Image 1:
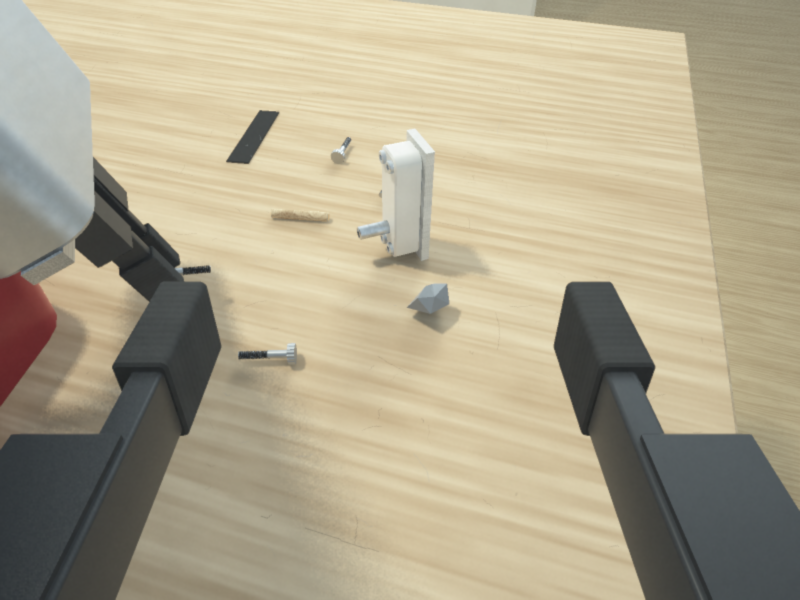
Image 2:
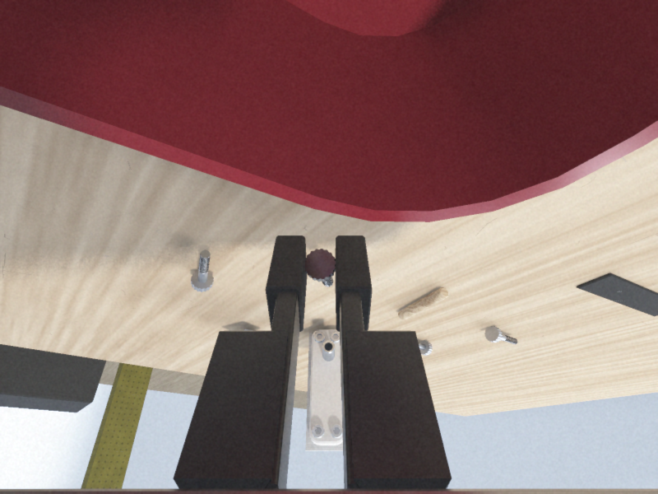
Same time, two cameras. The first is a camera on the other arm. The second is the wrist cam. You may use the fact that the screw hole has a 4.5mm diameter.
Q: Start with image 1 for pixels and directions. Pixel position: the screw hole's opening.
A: (358, 233)
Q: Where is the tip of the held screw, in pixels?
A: (210, 268)
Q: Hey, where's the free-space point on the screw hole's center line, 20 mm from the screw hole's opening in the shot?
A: (321, 242)
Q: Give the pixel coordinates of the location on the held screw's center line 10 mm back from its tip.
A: (189, 270)
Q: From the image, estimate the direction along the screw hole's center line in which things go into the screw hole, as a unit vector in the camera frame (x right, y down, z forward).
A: [0.93, -0.25, 0.27]
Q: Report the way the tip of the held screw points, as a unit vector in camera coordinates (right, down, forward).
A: [0.85, -0.12, 0.51]
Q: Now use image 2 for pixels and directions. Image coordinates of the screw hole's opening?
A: (328, 346)
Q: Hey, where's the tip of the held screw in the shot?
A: (328, 281)
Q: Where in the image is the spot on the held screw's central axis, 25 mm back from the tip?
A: (320, 264)
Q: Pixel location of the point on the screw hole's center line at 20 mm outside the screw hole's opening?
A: (328, 334)
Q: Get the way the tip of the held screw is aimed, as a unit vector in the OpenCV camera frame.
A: [0.10, 0.30, 0.95]
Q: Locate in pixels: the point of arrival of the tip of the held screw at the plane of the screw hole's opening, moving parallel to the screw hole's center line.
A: (328, 346)
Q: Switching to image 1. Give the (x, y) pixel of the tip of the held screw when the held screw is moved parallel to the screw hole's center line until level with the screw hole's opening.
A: (358, 234)
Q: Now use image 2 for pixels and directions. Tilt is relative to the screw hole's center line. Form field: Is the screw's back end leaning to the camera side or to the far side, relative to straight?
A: The back end leans 15° to the camera side.
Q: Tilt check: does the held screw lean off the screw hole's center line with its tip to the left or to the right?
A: Right
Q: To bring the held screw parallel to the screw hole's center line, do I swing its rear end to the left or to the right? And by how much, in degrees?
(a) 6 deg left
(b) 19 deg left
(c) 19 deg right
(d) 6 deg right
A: d
